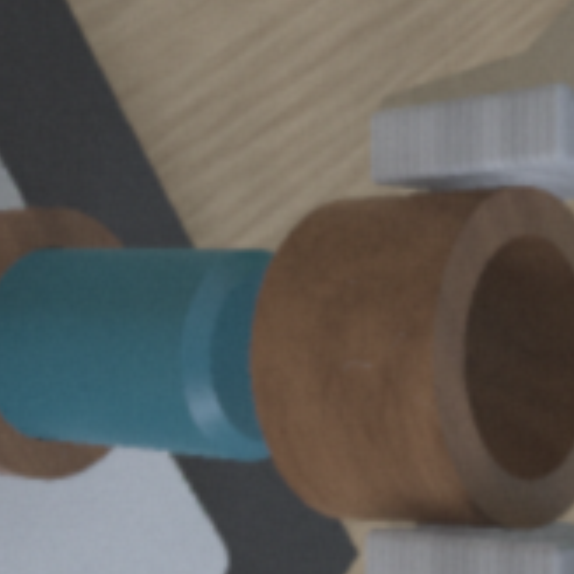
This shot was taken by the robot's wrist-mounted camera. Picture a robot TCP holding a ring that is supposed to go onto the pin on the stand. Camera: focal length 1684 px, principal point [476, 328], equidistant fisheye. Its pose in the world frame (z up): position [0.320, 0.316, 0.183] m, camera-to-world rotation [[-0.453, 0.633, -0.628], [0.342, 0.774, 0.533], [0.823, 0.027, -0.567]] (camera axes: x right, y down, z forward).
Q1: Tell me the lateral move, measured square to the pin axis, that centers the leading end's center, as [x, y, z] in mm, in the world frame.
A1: [0.2, -0.1, 0.0]
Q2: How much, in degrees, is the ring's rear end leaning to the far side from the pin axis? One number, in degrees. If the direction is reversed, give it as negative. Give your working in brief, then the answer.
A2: Leading end at [354, 359]
20 mm back along its center line: [529, 357]
If it were straight, that would be at [528, 367]
The difference has a component of 1.0 px to the far side
At about 5.99 px/mm, that's 1.0 / 5.99 = 0.2 mm
Its rear end leans asin(0.2 / 20) = 1° that way, so its leading end points to the near side
Answer: 1
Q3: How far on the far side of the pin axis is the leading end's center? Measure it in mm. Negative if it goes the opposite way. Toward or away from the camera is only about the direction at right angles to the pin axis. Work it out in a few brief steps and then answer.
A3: Leading end at [354, 359], pin at [269, 355]
Gap along the axis ≈ 10.9 mm
Pushed straight on, it lands at [271, 355]
Its miss has a component of 1.4 px to the far side
Scale that way ≈ 6.55 px/mm
Offset = 1.4 / 6.55 = 0.2 mm
Answer: 0.2
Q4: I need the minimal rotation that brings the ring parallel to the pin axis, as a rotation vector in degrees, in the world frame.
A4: [-2, 2, 0]
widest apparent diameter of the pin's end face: 174 px
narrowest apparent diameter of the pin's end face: 115 px
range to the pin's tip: 17.0 cm
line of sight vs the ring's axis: 52°
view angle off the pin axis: 48°
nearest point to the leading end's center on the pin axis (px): [353, 359]
